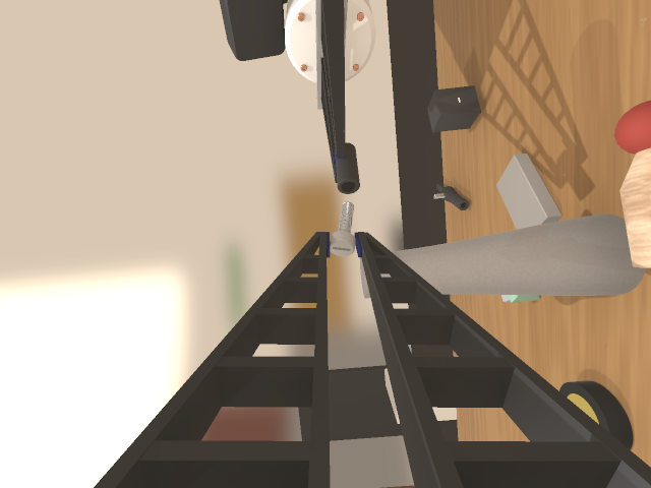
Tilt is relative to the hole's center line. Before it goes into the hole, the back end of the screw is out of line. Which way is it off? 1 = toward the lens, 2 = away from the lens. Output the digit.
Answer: 1

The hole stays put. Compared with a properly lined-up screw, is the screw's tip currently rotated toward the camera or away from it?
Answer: The tip is rotated 11° away from the camera.

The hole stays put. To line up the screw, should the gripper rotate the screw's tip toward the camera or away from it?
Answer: Rotate the tip 11° toward the camera.

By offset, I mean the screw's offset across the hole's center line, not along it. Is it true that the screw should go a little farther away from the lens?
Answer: No

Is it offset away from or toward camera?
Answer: Away

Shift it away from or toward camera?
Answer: Toward

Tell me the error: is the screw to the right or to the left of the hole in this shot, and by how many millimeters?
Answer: To the left, 1.1 millimeters

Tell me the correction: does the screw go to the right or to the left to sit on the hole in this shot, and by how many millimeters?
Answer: To the right, 1.1 millimeters

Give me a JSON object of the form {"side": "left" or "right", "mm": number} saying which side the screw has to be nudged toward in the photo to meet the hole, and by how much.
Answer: {"side": "right", "mm": 1.1}

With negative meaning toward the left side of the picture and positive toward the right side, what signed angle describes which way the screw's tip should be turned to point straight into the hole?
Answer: -9°

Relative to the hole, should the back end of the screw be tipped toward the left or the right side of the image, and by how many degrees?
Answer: Toward the right side, 9 degrees
